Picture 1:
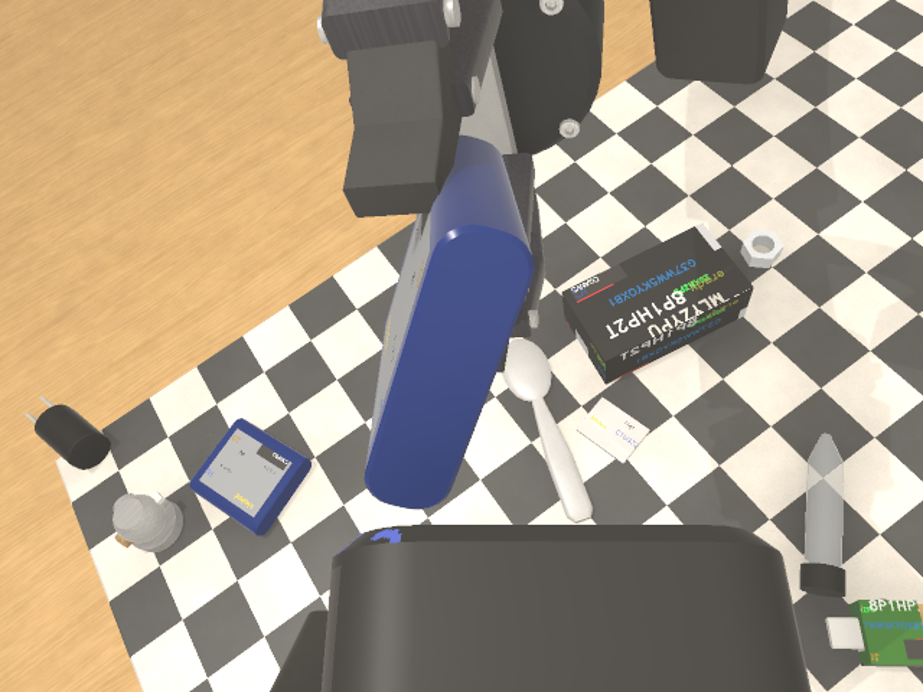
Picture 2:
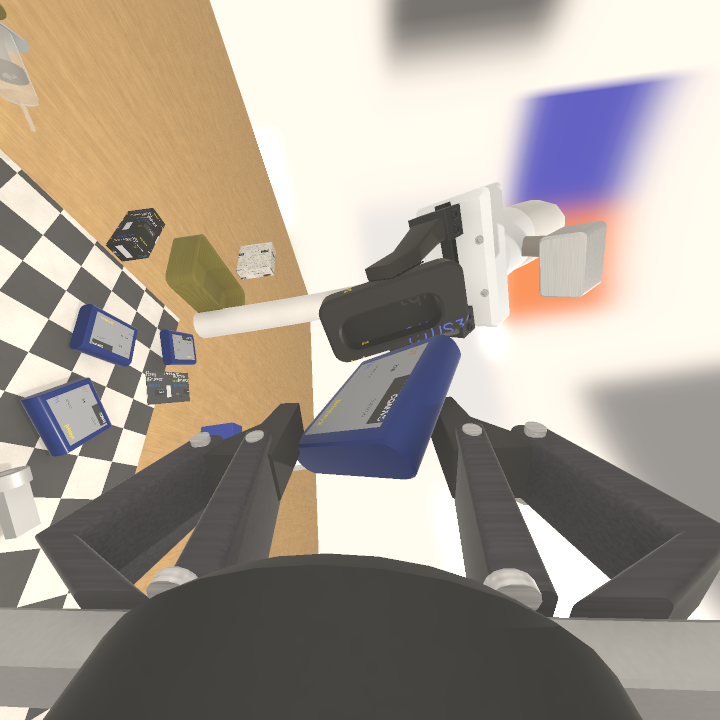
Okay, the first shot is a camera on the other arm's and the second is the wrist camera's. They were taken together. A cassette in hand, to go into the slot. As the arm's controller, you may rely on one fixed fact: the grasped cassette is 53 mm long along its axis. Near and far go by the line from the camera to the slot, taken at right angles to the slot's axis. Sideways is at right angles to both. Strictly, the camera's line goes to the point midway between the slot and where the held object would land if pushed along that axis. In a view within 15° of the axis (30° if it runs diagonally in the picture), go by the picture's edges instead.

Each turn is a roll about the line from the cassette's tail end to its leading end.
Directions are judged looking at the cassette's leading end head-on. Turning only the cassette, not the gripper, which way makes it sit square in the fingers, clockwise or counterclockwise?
Counterclockwise
